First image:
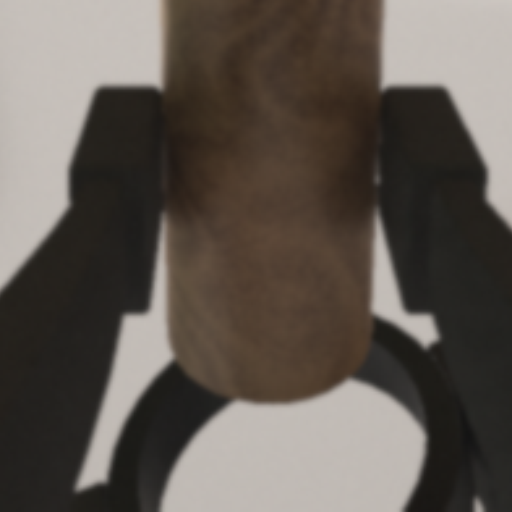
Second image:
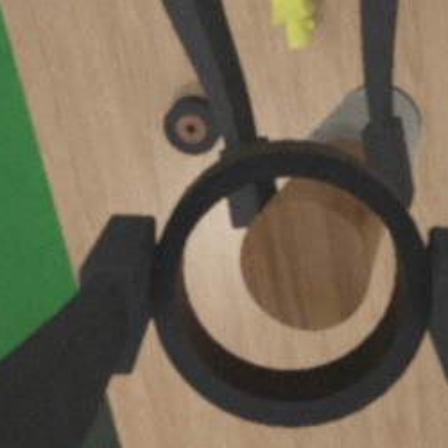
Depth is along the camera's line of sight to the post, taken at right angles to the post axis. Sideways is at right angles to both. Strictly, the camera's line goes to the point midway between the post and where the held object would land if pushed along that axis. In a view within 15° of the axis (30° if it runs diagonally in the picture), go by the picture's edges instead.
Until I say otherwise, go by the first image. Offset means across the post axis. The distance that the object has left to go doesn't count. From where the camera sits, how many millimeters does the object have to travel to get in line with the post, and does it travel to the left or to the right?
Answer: 1.4 mm, to the left

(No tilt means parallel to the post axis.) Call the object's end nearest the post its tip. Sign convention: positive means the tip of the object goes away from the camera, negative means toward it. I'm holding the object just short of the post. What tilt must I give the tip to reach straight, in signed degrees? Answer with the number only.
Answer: 3

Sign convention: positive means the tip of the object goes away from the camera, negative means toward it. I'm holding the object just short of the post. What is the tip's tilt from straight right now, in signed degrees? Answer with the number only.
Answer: -3

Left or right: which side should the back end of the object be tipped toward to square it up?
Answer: Left

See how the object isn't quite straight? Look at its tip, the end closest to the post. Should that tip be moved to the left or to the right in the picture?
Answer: Right

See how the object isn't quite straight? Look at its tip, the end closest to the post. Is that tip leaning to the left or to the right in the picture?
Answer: Left

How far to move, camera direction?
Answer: 4.5 mm away from the camera.

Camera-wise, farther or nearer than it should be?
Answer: Nearer
